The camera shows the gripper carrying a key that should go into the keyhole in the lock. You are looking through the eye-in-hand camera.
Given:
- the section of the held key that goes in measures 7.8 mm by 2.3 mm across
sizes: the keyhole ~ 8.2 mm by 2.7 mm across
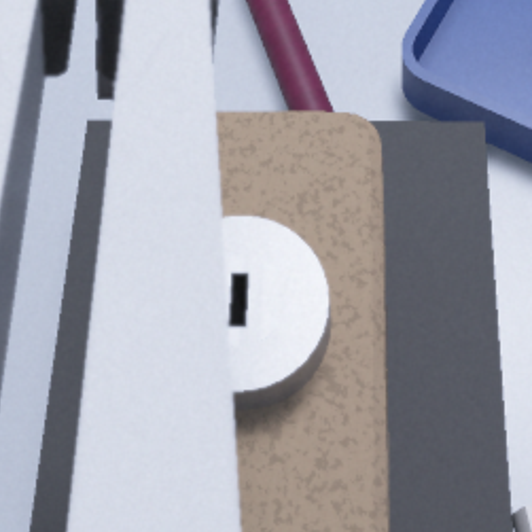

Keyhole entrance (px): [238, 299]
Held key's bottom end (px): [106, 92]
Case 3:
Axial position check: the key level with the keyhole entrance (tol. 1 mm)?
No
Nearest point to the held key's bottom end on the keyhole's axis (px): [210, 196]
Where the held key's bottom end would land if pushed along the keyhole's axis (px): [147, 204]
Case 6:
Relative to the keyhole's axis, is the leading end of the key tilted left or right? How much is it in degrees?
Left, 12 degrees
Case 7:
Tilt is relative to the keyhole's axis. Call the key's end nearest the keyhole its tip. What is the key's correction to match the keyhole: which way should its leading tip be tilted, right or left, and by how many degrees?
Right, 12 degrees
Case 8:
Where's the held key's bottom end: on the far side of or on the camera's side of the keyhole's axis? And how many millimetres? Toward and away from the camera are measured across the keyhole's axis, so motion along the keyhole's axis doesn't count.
Far side, 19.4 mm
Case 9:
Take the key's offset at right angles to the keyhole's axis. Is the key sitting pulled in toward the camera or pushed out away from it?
Pushed out away from the camera, 19.4 mm.
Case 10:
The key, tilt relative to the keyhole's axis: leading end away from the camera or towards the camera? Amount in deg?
Towards, 1 degree
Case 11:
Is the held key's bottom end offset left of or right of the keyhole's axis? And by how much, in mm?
Left, 8.6 mm
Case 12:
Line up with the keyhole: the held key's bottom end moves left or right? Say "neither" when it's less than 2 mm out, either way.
Right
